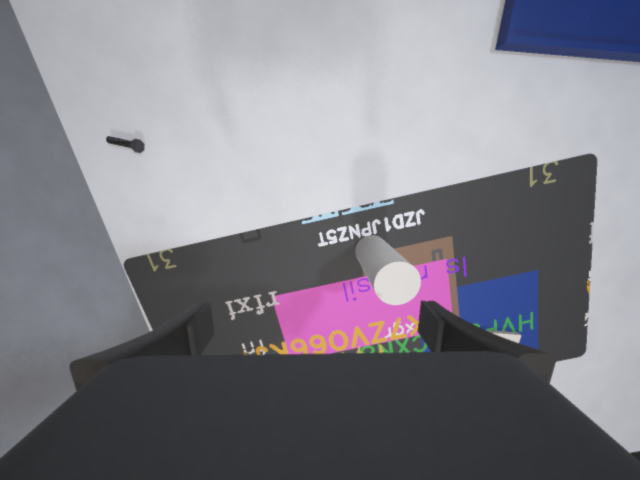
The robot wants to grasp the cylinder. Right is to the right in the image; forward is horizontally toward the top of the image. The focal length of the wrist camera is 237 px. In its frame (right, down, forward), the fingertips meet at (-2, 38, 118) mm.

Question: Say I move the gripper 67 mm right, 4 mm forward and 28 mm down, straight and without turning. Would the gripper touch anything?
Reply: No
